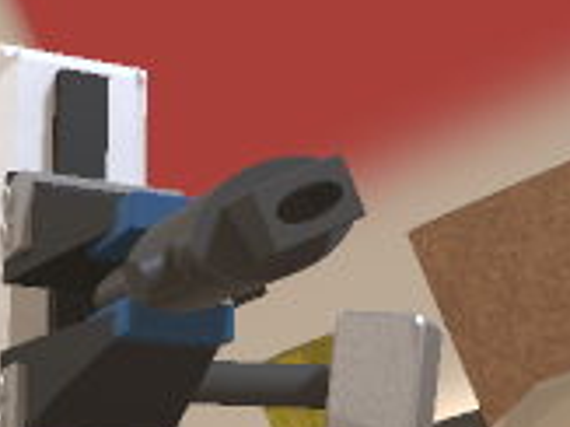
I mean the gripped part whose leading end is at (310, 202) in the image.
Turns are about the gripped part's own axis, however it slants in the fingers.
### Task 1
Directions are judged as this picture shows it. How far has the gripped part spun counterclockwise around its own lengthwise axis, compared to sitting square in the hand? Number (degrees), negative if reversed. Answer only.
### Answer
27
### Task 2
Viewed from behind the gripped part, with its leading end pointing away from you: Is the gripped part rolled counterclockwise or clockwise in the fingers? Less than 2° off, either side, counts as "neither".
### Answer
clockwise
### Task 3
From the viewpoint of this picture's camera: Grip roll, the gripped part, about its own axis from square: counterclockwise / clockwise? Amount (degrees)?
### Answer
27° counterclockwise
